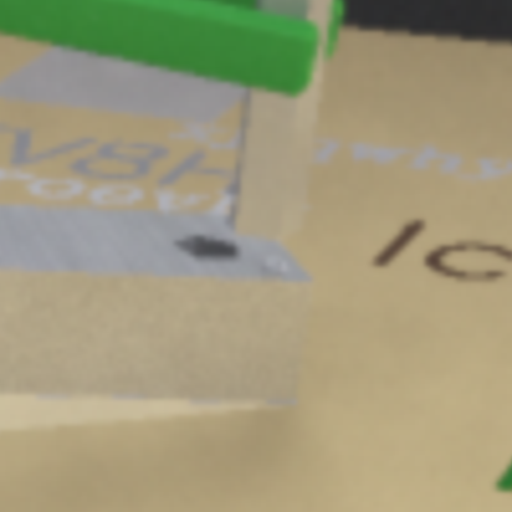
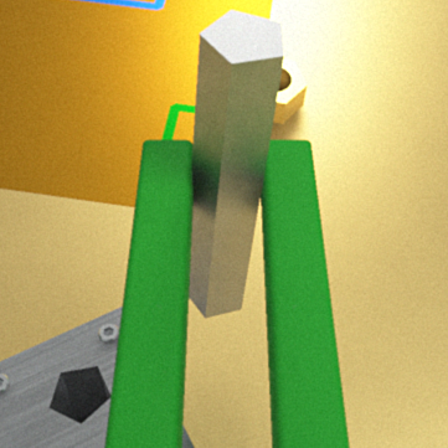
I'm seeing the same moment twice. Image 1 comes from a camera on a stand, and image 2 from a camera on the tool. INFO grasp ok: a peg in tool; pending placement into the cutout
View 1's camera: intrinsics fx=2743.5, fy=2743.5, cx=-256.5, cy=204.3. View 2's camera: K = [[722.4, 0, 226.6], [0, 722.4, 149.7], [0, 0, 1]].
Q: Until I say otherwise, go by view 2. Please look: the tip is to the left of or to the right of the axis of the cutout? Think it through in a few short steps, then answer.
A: Tip at (215, 292), cutout at (80, 393)
Gap along the axis ≈ 15.6 mm
Pushed straight in, it lands at (218, 331)
Its miss has a component of 147.2 px to the right
Scale that way ≈ 4.67 px/mm
Offset = 147.2 / 4.67 = 31.5 mm
=> right

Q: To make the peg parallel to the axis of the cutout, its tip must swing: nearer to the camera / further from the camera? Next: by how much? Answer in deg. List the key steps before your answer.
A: Tip at (215, 292)
50 mm back along its center line: (236, 117)
If it were straight, that would be at (204, 114)
The difference has a component of 7.8 px nearer to the camera
At about 4.37 px/mm, that's 7.8 / 4.37 = 1.8 mm
Its tail end leans asin(1.8 / 50) = 2° that way, so its tip points further from the camera
=> nearer, 2°

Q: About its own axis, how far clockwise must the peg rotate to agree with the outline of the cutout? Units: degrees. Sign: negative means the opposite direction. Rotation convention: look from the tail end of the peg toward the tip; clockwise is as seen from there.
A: -28

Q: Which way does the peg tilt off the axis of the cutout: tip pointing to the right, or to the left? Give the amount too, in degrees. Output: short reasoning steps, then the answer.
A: Tip at (215, 292)
50 mm back along its center line: (236, 117)
If it were straight, that would be at (204, 114)
The difference has a component of 29.4 px to the right
At about 6.21 px/mm, that's 29.4 / 6.21 = 4.7 mm
Its tail end leans asin(4.7 / 50) = 5° that way, so its tip points to the left
=> left, 5°

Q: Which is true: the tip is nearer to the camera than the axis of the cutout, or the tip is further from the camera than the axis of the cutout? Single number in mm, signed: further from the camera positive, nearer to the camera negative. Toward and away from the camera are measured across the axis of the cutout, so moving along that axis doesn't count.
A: 6.6

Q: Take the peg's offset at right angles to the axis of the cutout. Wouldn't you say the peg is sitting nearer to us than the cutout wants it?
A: No

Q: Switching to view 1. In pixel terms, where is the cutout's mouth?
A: (207, 247)

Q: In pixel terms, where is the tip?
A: (263, 226)

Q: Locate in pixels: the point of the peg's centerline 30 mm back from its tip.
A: (283, 63)

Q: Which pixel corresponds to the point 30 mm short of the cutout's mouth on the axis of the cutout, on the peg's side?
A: (230, 92)

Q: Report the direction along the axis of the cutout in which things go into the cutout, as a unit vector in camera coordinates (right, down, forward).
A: [-0.08, 0.94, 0.32]

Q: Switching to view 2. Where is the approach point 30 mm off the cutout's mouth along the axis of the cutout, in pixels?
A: (52, 315)

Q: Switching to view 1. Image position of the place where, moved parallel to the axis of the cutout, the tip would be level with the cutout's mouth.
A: (251, 310)

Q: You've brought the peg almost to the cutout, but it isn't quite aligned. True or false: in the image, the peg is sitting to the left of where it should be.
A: False

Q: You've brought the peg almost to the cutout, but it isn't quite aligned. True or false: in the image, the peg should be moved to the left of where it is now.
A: True
